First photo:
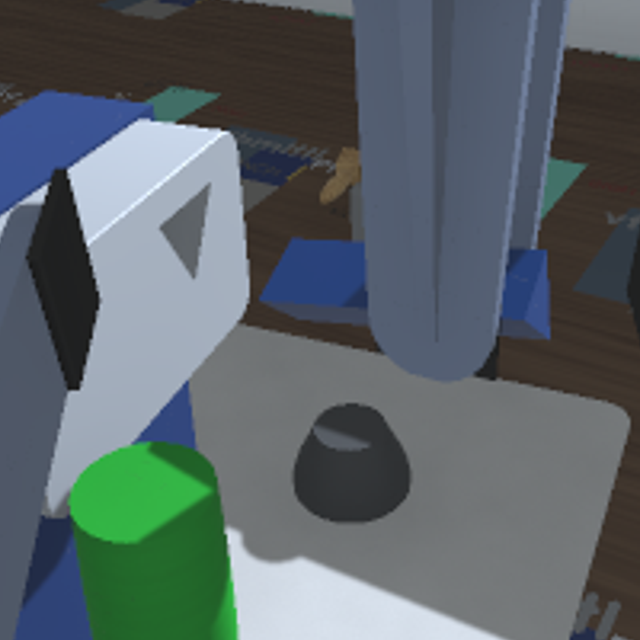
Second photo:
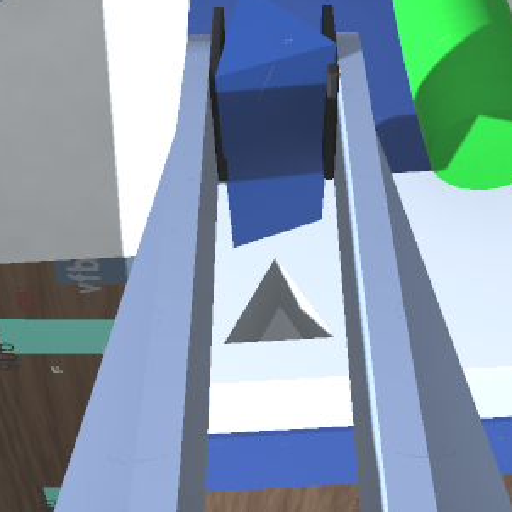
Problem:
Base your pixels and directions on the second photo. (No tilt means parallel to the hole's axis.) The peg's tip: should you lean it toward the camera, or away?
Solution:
toward
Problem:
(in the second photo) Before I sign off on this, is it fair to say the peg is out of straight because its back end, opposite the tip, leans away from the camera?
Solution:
No
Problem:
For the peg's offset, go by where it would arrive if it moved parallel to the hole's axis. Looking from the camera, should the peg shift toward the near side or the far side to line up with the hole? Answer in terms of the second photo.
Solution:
Near side
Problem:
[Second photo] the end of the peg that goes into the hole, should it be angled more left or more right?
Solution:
right
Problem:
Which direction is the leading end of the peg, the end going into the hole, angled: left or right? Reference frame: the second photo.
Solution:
left
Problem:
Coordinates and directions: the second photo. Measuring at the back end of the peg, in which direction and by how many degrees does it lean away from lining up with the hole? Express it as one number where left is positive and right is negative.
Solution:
-2°
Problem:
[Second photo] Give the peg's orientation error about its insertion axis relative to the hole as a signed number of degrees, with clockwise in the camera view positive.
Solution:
-16°
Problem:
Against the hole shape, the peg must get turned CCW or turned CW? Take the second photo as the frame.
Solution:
CW
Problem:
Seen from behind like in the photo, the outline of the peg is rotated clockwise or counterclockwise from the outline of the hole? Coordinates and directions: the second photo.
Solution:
counterclockwise
